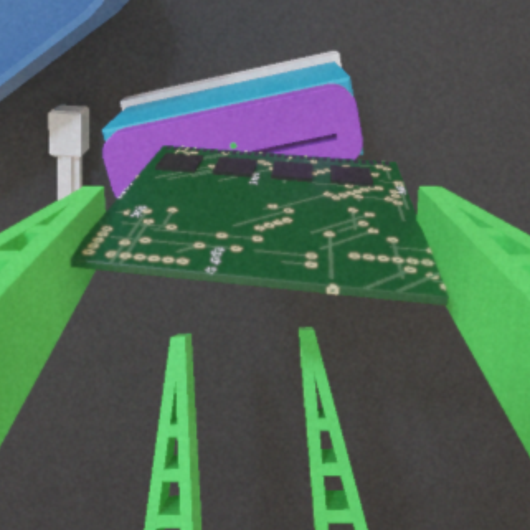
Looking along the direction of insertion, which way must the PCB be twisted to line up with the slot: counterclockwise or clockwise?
counterclockwise
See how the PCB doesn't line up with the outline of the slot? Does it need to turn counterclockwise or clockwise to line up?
counterclockwise
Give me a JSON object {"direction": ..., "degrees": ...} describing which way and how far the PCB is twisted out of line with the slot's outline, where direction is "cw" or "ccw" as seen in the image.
{"direction": "cw", "degrees": 15}
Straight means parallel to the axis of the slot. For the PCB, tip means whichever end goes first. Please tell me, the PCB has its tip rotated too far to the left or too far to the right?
Too far to the right.
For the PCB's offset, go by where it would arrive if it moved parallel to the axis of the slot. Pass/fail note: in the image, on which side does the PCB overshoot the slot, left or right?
Right
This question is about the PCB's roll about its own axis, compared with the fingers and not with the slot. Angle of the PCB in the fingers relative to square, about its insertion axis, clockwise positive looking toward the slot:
+3°
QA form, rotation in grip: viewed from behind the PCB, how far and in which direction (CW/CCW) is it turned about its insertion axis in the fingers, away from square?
3° CW
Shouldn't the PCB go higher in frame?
No
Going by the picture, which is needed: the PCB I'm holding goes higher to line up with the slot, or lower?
lower
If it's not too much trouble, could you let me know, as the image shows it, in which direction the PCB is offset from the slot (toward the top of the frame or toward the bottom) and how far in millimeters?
Toward the top of the frame, 7.0 mm
